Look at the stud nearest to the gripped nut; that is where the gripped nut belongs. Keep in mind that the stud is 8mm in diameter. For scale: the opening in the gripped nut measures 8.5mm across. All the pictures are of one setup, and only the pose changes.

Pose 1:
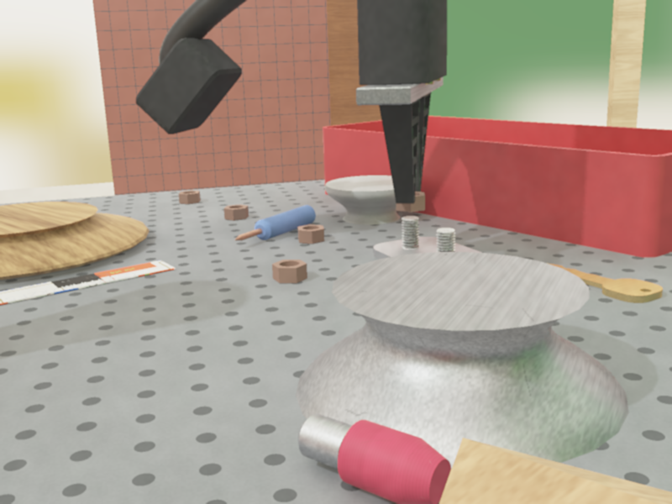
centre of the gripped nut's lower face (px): (410, 208)
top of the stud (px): (410, 217)
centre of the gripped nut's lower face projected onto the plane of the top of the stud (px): (410, 217)

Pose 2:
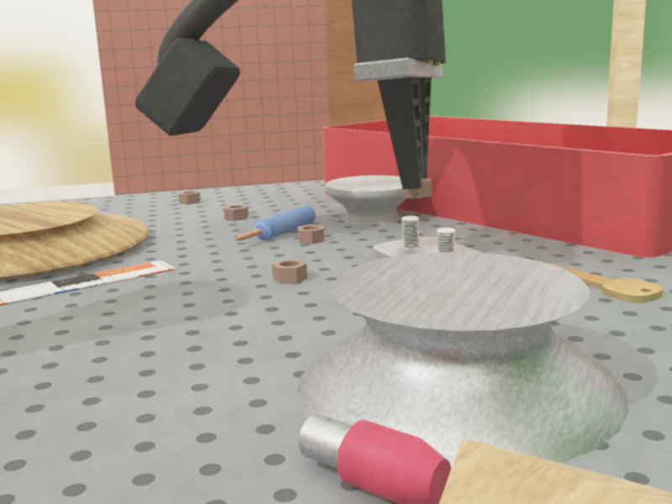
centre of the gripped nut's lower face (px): (417, 195)
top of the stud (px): (410, 217)
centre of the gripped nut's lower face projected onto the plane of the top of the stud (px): (417, 219)

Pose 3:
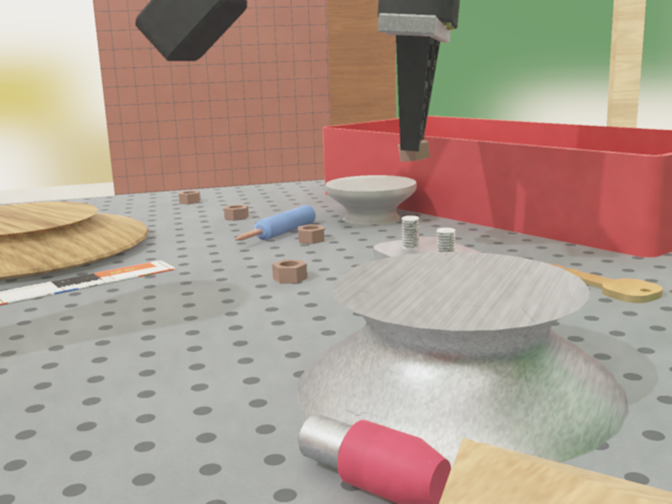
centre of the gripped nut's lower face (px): (415, 158)
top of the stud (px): (410, 217)
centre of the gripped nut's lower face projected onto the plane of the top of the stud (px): (415, 219)

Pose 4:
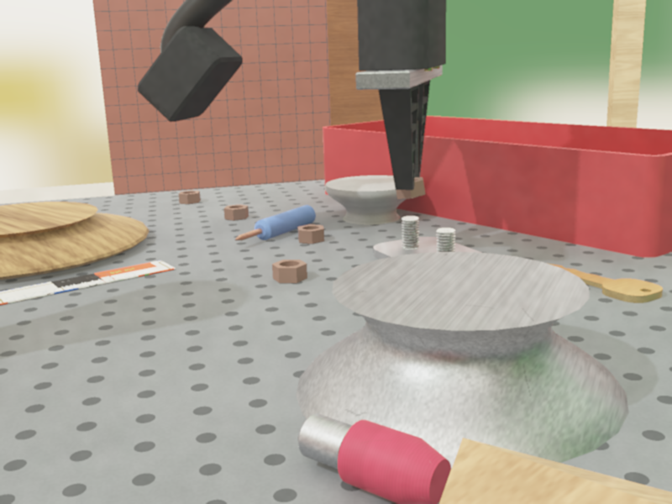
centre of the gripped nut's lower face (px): (411, 195)
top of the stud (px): (410, 217)
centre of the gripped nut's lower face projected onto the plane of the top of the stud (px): (411, 215)

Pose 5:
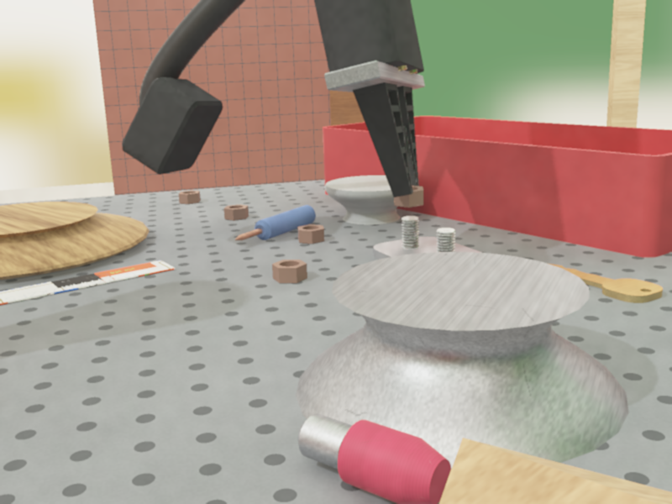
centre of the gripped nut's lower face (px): (408, 203)
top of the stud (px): (410, 217)
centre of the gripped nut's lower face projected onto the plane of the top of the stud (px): (408, 221)

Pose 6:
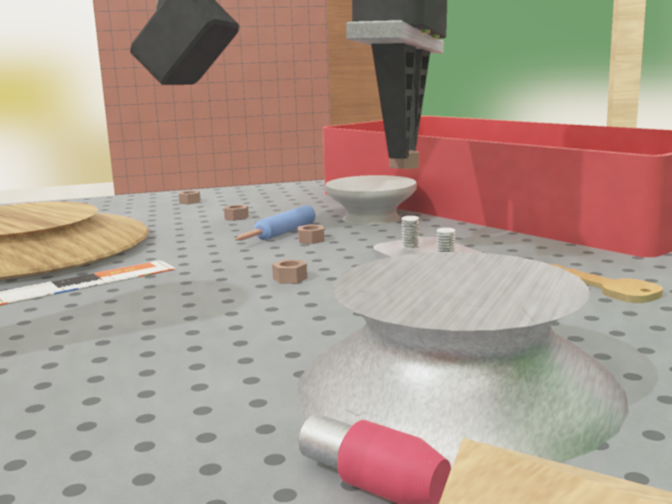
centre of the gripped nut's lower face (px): (403, 167)
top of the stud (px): (410, 217)
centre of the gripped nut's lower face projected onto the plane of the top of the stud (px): (404, 219)

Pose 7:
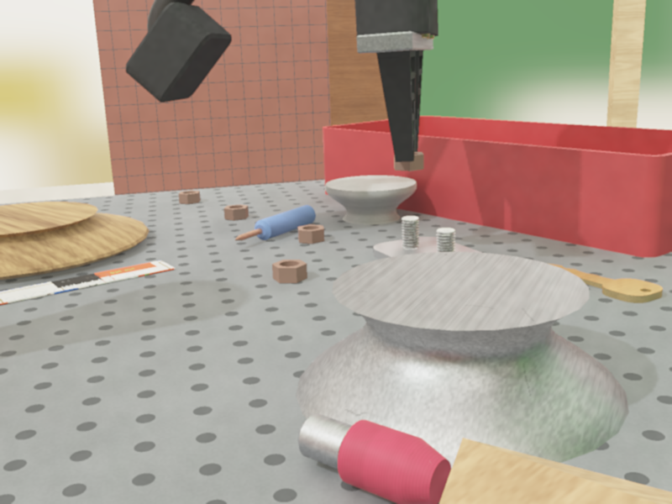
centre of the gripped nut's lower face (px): (408, 168)
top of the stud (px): (410, 217)
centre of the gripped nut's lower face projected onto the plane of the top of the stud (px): (409, 217)

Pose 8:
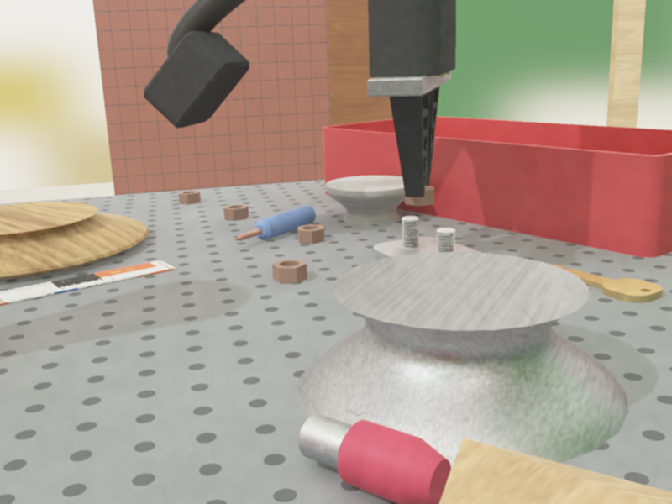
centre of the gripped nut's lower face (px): (419, 202)
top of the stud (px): (410, 217)
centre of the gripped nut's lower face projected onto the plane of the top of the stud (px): (419, 218)
